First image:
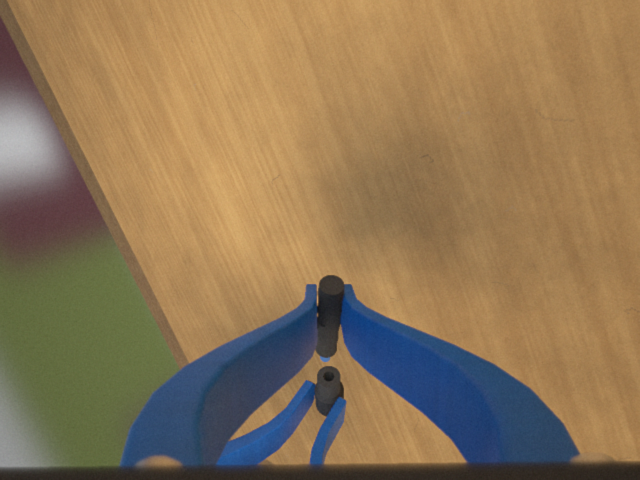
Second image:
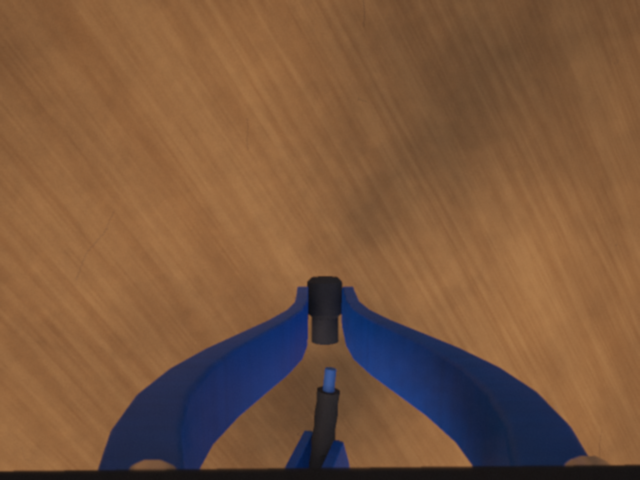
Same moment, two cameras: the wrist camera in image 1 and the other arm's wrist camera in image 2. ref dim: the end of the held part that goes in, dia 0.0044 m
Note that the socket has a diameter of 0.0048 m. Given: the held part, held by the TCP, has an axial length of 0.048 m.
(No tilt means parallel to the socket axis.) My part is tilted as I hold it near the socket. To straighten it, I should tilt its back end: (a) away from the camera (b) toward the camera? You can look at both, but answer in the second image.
a
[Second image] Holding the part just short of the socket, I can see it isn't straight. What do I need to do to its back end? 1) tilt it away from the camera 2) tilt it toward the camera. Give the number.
1
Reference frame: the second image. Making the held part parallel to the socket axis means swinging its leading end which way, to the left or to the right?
Left
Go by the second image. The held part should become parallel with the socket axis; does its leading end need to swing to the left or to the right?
Left
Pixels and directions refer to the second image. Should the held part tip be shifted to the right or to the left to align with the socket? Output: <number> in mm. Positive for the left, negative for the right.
2.0
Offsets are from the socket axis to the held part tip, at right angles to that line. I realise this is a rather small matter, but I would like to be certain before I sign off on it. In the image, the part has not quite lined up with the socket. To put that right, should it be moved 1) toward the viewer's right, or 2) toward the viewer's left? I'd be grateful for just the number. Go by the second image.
2
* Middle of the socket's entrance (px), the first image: (328,376)
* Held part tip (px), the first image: (325,357)
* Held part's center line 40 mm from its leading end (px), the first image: (330,299)
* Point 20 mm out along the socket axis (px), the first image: (327,348)
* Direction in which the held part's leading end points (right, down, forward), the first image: [-0.03, 0.72, 0.69]
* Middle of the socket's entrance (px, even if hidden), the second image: (325,341)
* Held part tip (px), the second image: (330,368)
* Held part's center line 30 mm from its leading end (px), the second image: (322,450)
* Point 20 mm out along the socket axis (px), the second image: (325,394)
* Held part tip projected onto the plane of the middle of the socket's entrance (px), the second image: (330,340)
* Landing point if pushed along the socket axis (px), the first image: (325,371)
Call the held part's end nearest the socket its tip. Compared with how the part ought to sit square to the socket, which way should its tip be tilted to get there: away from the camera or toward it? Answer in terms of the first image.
Toward it
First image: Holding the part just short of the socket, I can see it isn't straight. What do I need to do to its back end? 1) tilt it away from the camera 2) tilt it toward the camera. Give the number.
1
